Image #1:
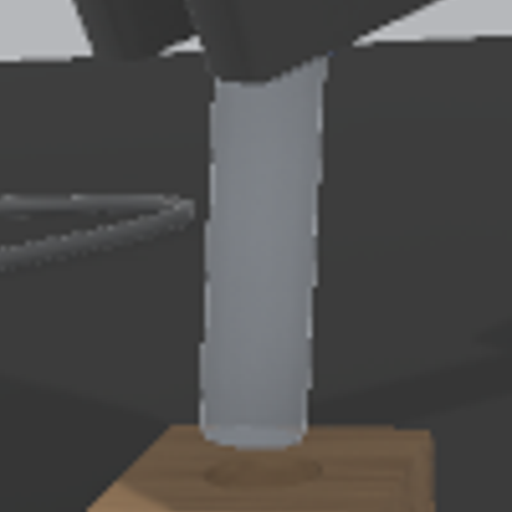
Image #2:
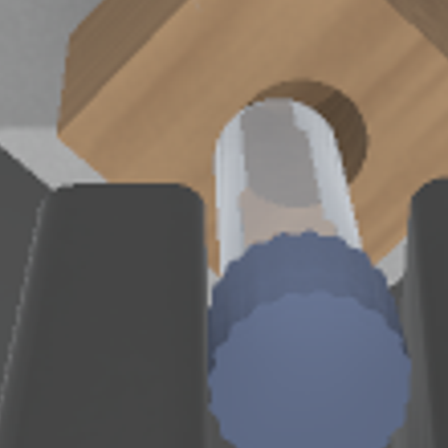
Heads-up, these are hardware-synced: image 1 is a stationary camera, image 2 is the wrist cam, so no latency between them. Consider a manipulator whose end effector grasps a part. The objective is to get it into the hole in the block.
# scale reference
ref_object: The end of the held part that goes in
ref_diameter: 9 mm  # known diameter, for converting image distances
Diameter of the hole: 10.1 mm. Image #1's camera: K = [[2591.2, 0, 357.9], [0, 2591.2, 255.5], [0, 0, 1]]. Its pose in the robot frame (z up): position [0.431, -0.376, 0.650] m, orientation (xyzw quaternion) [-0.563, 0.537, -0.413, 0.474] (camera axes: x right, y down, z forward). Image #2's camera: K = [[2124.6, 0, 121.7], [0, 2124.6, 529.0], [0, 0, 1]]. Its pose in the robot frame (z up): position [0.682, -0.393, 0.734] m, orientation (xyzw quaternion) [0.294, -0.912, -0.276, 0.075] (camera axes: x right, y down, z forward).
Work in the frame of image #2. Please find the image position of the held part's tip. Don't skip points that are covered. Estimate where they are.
(275, 156)

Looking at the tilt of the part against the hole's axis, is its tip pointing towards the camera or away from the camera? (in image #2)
away

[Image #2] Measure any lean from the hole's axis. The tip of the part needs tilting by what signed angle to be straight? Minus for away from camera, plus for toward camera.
+6.1°

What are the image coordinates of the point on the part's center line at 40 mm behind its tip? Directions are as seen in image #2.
(307, 369)

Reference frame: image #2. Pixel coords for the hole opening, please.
(299, 144)

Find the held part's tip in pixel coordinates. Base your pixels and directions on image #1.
(252, 437)

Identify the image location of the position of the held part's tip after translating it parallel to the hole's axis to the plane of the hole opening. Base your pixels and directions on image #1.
(254, 466)

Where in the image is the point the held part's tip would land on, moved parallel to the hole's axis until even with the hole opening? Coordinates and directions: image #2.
(274, 141)

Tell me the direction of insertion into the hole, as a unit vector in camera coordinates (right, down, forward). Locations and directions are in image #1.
[0.04, 0.98, 0.21]

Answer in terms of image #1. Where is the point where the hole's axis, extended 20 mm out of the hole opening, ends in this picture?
(250, 239)

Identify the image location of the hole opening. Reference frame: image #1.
(262, 472)

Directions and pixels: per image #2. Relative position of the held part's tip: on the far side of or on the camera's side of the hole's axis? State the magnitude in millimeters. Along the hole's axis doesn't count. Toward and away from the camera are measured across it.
0 mm

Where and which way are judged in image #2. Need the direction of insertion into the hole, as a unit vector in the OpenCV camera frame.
[0.02, -0.55, 0.84]

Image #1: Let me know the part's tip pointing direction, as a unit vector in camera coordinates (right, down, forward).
[-0.05, 0.99, 0.16]

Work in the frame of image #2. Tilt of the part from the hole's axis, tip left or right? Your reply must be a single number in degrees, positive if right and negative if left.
-1.1

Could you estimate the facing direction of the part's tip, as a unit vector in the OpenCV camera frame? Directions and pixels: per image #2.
[0.02, -0.45, 0.89]

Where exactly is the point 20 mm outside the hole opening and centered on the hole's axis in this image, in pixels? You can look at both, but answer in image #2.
(312, 265)

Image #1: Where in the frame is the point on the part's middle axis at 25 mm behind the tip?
(266, 142)

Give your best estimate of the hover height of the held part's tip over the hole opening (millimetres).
3 mm

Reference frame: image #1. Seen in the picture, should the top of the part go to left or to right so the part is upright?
left

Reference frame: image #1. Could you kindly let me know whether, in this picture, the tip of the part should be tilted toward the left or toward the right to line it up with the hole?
The tip should be tilted toward the right.
